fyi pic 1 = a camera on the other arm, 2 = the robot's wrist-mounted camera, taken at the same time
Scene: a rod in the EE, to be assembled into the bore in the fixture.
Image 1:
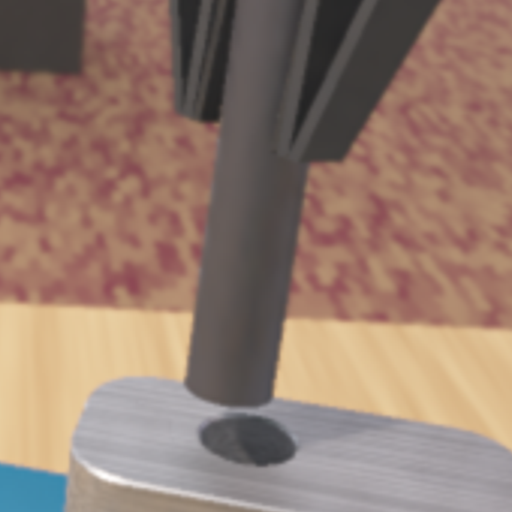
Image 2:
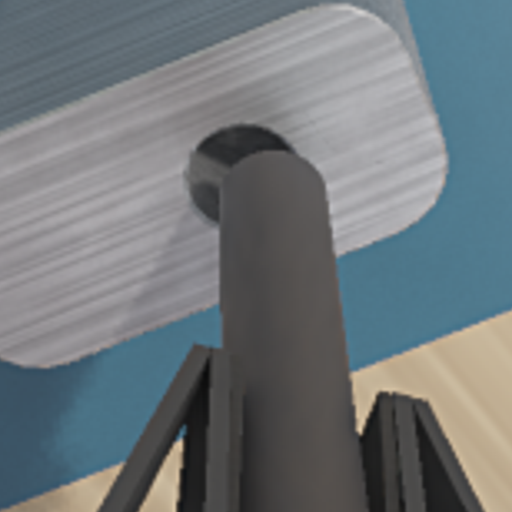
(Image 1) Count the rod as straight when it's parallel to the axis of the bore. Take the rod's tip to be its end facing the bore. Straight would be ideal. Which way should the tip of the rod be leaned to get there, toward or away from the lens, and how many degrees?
Away from the lens, 4°
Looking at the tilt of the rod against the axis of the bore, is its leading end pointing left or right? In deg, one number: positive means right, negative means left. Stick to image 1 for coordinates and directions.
-1
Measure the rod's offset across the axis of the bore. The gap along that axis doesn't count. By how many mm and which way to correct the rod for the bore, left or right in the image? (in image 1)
4 mm right
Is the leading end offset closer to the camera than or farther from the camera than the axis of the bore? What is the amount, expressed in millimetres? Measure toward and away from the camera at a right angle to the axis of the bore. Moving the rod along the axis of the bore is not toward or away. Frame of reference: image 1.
0 mm
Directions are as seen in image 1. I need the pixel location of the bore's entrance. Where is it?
x=248, y=438
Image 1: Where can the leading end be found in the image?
x=228, y=388
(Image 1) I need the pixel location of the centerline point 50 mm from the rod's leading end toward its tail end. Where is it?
x=281, y=30
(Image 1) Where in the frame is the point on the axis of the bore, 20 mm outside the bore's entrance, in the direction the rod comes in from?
x=265, y=306
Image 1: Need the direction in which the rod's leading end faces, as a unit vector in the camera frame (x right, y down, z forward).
[-0.10, 0.96, 0.26]
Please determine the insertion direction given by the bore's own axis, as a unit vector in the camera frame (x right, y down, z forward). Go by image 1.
[-0.06, 0.94, 0.32]
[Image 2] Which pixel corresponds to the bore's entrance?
x=243, y=179
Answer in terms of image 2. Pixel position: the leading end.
x=273, y=198
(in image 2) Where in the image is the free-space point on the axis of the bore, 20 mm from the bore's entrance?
x=246, y=272
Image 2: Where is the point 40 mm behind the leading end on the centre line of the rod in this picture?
x=291, y=452
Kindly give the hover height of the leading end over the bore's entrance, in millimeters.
7 mm
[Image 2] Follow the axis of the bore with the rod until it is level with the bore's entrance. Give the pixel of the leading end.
x=271, y=168
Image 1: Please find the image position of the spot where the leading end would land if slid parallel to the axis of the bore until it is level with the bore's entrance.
x=222, y=434
